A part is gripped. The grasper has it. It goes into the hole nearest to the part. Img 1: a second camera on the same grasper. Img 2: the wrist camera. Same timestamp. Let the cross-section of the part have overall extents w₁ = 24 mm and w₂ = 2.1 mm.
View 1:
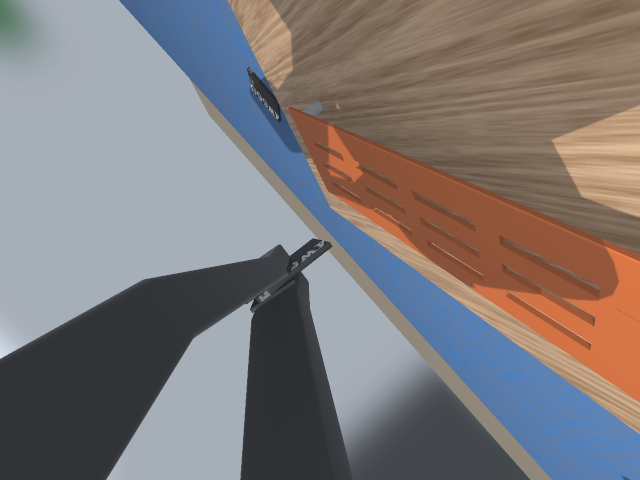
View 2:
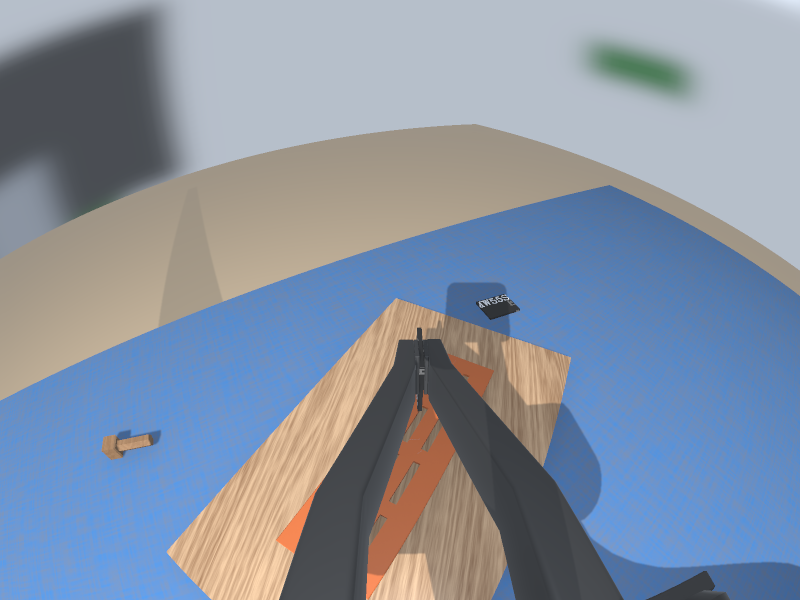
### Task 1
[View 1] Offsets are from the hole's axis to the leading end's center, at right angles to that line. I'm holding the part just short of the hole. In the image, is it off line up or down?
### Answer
up

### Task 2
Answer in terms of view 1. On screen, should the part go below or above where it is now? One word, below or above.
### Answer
below
